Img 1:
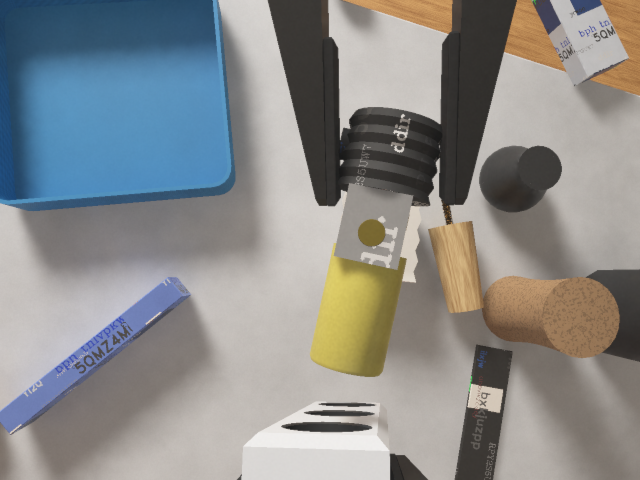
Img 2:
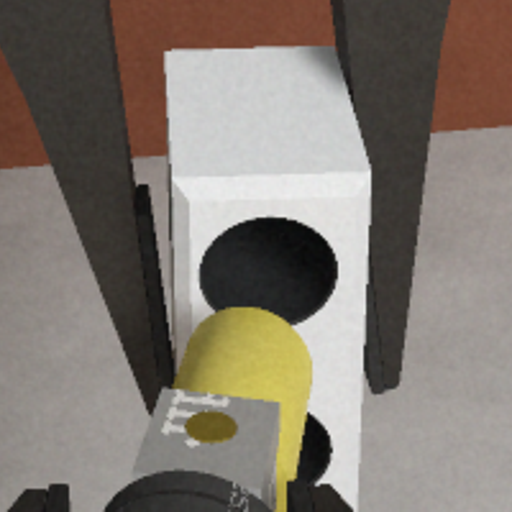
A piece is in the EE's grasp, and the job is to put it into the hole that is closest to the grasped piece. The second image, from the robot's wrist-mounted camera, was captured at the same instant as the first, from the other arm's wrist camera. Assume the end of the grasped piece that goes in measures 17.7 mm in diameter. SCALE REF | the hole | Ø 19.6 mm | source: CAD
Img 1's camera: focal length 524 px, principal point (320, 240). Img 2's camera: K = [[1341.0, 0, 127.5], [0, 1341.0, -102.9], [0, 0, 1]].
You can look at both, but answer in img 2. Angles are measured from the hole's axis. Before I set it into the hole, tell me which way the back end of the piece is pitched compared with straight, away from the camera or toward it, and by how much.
Toward the camera by 12°
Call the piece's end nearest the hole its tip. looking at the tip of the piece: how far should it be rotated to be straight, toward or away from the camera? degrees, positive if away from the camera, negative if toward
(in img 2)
-12°
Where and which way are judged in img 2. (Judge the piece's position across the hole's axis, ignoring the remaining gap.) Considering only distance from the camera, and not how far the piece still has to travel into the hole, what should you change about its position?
Move it closer to the camera
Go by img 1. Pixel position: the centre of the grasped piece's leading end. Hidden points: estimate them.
(345, 365)
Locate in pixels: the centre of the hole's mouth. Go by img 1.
(326, 426)
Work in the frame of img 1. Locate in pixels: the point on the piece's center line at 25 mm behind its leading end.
(367, 262)
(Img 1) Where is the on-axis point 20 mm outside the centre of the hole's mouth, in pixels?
(327, 336)
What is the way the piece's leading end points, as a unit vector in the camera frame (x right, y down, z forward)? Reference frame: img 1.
[-0.21, 0.98, -0.02]
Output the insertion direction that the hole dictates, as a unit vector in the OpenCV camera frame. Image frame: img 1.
[-0.01, 0.97, -0.23]
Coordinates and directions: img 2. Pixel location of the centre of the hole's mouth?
(268, 274)
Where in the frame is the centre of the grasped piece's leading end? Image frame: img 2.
(249, 362)
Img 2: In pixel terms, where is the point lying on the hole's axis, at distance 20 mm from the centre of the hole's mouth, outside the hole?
(283, 371)
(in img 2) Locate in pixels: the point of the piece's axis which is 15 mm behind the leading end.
(233, 425)
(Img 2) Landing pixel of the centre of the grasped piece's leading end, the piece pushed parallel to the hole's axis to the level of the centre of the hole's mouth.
(241, 298)
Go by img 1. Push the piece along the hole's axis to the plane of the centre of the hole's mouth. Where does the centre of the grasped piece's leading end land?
(345, 425)
